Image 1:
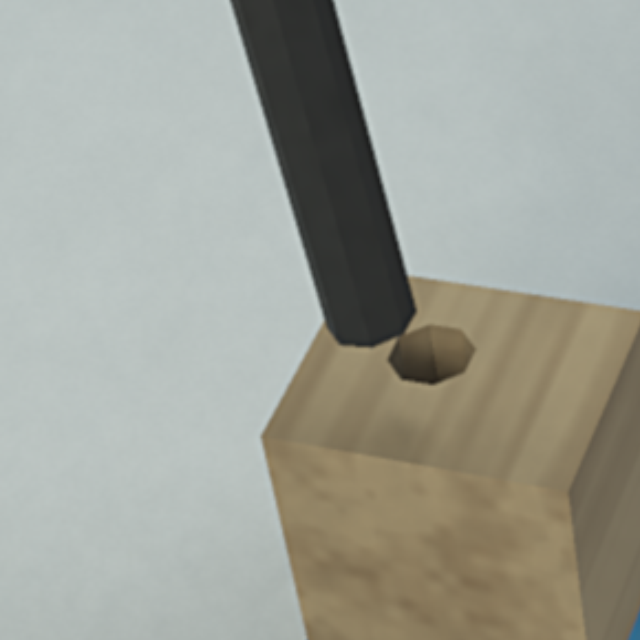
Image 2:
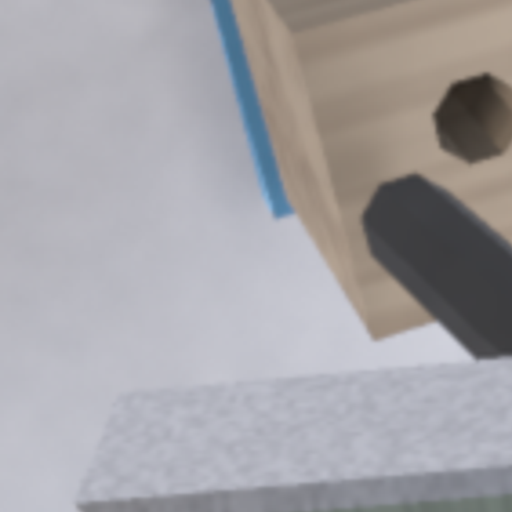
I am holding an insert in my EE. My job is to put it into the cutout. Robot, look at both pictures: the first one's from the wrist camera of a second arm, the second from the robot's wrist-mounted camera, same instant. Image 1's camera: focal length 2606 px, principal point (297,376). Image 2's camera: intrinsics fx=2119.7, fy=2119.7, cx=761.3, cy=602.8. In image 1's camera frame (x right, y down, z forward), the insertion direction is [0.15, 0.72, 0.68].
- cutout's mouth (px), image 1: (431,354)
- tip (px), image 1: (372,321)
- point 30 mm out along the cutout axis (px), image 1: (393,123)
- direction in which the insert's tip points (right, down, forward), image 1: [0.24, 0.77, 0.60]
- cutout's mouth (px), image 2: (478,119)
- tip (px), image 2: (408,221)
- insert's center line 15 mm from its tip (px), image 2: (464,273)
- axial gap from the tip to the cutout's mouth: 0.0152 m
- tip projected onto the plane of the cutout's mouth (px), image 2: (361,155)
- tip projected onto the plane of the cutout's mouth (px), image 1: (392,433)

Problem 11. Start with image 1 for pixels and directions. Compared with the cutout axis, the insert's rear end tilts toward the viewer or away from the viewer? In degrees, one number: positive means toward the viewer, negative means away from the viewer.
-6

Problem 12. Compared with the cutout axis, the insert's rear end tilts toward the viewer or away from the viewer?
away

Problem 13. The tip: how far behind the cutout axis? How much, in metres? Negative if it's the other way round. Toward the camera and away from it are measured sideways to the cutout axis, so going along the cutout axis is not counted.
-0.0104

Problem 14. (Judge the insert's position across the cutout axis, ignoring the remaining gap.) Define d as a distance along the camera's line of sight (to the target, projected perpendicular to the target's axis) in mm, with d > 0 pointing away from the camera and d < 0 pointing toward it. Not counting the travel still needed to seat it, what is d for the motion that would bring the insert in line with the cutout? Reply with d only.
10.4

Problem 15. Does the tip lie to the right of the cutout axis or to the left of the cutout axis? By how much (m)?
0.0052 m left

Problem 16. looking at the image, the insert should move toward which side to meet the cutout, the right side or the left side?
the right side

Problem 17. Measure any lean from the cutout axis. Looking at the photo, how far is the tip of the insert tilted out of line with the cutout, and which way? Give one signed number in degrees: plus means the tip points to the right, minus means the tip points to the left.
5°
